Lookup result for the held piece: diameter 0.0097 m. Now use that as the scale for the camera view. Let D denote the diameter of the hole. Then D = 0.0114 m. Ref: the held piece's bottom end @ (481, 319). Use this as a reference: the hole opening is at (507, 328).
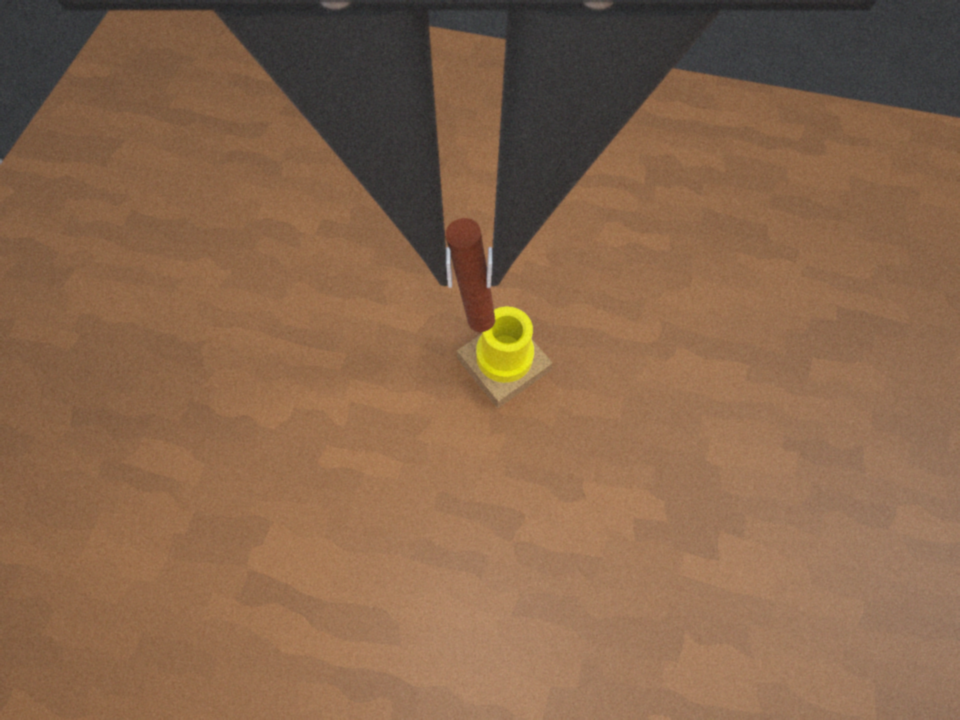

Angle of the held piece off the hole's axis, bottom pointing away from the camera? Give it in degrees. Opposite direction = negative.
1
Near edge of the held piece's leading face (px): (480, 332)
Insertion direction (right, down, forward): [0.00, 0.42, 0.91]
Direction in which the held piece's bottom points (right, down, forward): [0.11, 0.40, 0.91]
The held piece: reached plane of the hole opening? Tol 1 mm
No
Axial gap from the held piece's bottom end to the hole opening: 9.3 mm
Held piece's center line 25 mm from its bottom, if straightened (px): (482, 281)
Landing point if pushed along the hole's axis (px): (481, 332)
